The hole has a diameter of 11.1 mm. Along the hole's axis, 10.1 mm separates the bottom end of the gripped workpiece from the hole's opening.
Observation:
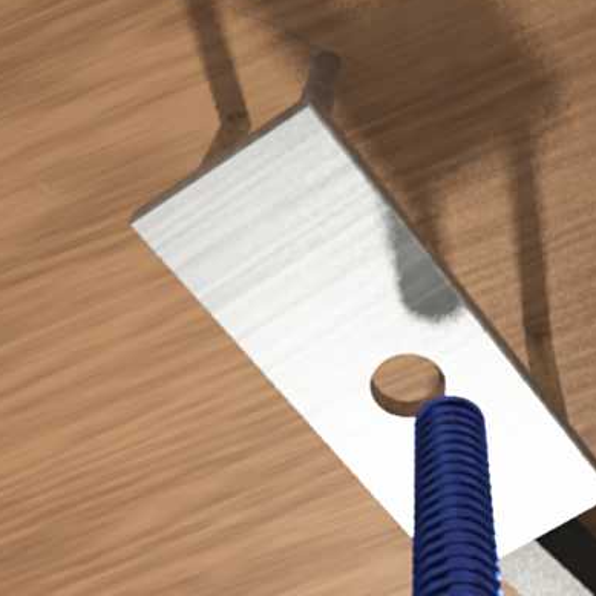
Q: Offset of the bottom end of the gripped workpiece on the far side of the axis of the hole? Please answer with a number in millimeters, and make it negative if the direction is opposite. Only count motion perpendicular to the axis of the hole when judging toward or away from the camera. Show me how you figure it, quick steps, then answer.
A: Leading end at (450, 423), hole at (408, 386)
Gap along the axis ≈ 10.1 mm
Pushed straight in, it lands at (448, 380)
Its miss has a component of 5.5 px nearer to the camera
Scale that way ≈ 5.92 px/mm
Offset = 5.5 / 5.92 = 0.9 mm
=> -0.9
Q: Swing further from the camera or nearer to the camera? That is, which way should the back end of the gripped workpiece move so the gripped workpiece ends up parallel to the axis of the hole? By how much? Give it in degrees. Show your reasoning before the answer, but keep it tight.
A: If it were straight, the gripped workpiece would be seen about 36° from end-on
It's seen about 37° from end-on
Its back end leans 37 - 36 = 1° further from the camera, so its leading end points nearer to the camera
=> Nearer, 1°
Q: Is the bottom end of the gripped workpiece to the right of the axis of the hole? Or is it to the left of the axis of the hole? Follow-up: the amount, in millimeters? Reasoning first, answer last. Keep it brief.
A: Leading end at (450, 423), hole at (408, 386)
Gap along the axis ≈ 10.1 mm
Pushed straight in, it lands at (448, 380)
Its miss has a component of 40.4 px to the right
Scale that way ≈ 7.02 px/mm
Offset = 40.4 / 7.02 = 5.8 mm
=> Right, 5.8 mm
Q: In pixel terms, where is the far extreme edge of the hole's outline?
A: (408, 418)
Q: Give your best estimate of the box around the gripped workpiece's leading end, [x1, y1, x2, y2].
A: [414, 393, 485, 452]
